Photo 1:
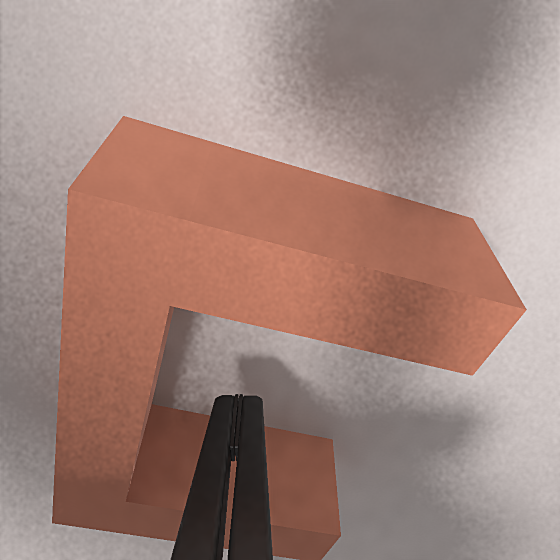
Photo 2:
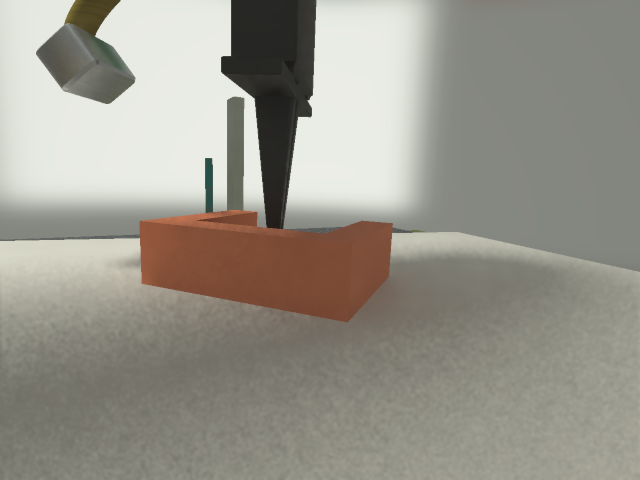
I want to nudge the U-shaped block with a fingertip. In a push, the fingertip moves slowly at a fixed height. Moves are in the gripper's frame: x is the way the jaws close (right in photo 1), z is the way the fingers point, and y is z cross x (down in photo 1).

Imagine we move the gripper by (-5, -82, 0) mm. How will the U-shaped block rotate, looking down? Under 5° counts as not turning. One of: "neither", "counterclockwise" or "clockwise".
counterclockwise

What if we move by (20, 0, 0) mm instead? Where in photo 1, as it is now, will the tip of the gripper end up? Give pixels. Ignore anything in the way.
(324, 402)

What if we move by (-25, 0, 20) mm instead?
(150, 340)

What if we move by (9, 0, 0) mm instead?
(279, 401)
